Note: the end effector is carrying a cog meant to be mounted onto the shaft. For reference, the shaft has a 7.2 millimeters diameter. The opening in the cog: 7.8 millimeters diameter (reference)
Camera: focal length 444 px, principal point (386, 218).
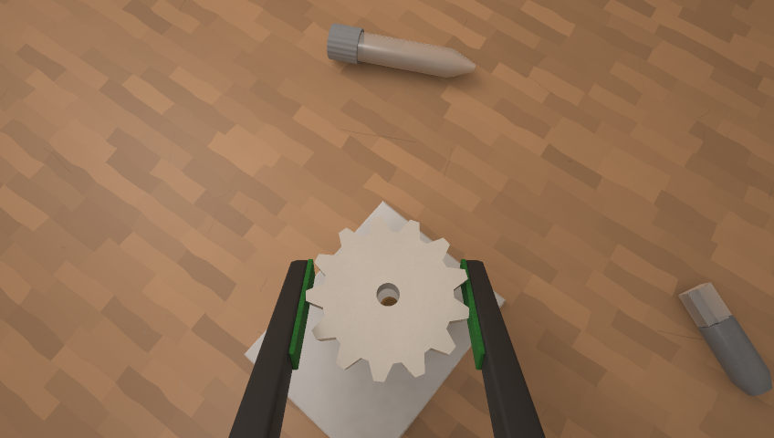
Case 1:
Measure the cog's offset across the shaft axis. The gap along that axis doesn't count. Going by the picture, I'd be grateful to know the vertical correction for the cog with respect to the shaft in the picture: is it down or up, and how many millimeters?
Down, 1 mm
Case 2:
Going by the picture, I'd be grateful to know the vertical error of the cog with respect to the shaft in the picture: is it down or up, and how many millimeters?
Up, 1 mm
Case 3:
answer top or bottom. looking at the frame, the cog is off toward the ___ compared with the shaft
top
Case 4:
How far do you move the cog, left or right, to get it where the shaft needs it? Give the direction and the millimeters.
1 mm right
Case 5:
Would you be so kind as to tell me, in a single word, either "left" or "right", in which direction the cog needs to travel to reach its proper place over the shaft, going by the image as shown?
right
